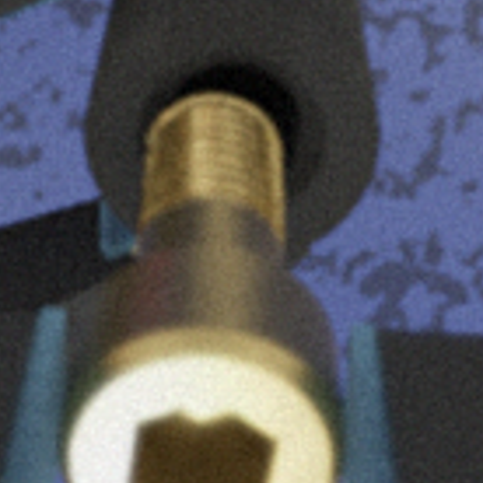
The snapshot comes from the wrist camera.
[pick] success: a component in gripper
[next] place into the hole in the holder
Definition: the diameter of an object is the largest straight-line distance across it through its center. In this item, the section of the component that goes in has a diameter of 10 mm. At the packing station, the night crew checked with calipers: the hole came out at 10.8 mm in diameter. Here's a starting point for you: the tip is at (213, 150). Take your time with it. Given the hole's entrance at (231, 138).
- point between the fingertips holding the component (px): (205, 378)
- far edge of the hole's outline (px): (229, 201)
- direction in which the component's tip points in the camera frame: [0.00, -0.33, 0.94]
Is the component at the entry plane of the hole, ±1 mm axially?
yes
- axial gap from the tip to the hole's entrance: 0 mm
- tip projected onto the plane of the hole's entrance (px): (213, 149)
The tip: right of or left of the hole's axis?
left
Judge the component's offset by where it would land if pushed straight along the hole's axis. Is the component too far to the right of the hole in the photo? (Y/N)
N
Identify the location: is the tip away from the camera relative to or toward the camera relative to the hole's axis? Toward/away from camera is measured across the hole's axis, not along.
away
